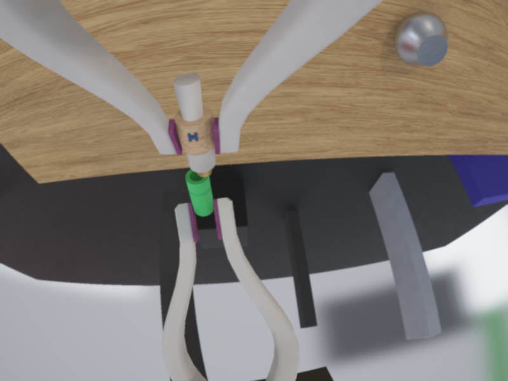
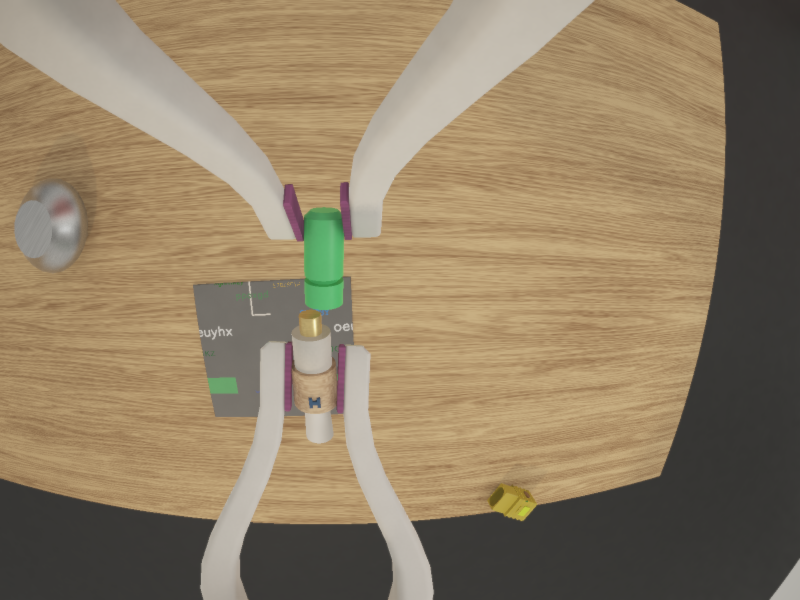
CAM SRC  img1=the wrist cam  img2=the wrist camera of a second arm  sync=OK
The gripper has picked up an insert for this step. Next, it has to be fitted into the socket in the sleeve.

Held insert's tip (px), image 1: (204,172)
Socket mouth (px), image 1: (197,175)
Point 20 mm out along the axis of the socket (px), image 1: (189,138)
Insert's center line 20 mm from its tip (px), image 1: (196,133)
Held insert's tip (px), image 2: (309,314)
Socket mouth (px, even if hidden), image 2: (324,301)
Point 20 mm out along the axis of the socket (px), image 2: (325,367)
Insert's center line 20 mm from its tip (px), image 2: (314,378)
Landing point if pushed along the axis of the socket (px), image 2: (309,303)
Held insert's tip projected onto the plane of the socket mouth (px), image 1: (205,177)
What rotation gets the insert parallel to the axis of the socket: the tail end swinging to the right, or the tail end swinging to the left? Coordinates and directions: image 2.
Left
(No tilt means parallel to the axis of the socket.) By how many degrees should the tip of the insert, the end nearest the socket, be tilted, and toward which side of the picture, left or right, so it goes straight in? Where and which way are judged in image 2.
2° to the right
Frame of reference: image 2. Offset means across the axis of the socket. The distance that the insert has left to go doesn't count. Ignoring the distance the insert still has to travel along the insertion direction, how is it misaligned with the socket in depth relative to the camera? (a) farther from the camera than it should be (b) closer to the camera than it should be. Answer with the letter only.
b
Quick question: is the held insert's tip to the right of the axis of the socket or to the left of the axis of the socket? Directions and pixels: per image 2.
Left
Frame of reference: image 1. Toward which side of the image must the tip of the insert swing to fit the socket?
Left
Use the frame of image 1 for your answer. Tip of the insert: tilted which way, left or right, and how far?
2° to the right
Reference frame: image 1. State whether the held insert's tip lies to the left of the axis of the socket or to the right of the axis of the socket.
Right
